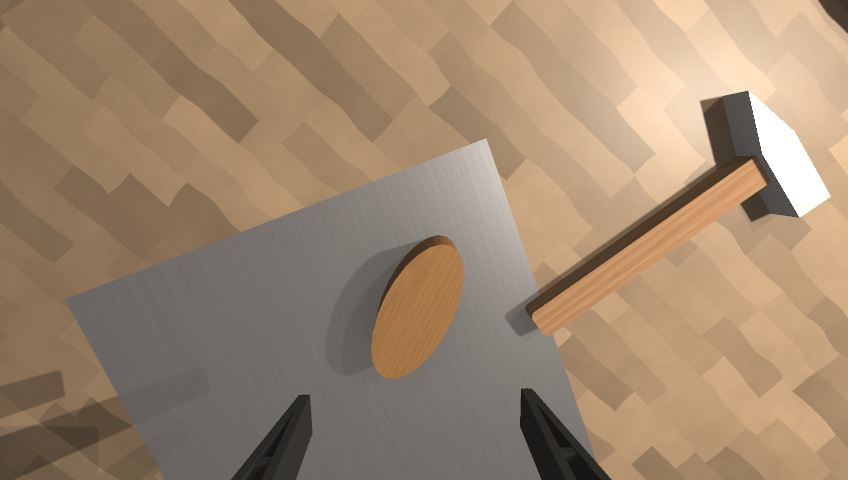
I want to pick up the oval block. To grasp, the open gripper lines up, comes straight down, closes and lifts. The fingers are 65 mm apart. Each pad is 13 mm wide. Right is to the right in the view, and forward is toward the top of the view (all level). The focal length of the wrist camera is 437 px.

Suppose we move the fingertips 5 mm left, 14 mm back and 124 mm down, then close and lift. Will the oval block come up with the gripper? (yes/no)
yes
